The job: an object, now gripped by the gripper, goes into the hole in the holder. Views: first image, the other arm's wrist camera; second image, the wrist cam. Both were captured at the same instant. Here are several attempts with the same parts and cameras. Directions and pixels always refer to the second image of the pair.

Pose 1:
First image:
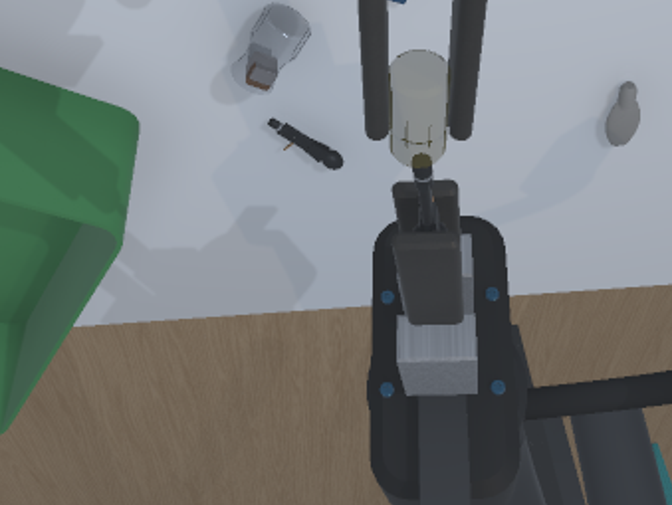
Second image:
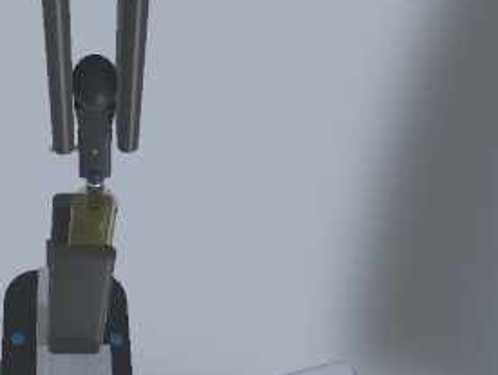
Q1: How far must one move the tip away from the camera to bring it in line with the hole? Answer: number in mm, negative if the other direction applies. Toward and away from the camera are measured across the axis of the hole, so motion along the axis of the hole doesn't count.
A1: 1.1

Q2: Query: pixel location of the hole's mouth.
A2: (95, 202)

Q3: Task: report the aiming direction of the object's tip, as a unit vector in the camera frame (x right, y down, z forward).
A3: [0.03, 0.59, 0.81]

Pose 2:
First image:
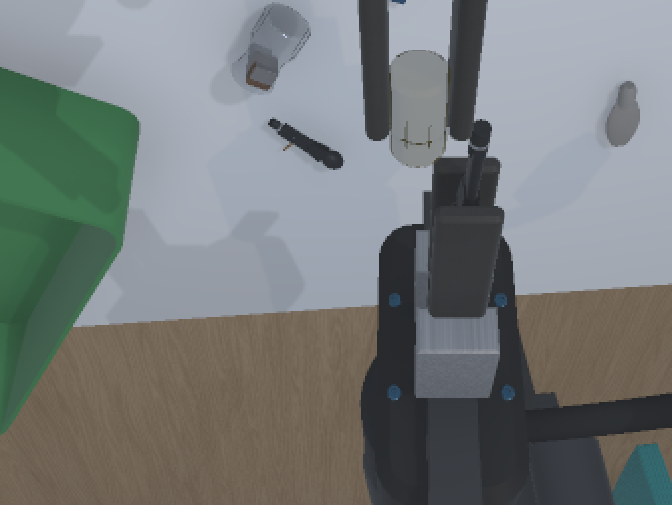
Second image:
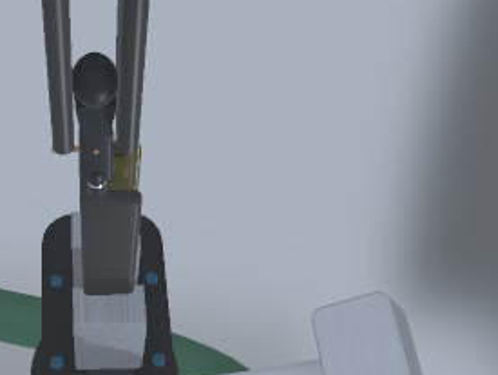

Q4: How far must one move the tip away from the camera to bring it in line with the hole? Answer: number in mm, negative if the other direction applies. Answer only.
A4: 15.1

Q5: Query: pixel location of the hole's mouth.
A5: (118, 149)

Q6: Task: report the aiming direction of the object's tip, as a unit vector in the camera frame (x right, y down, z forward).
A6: [0.04, 0.61, 0.79]
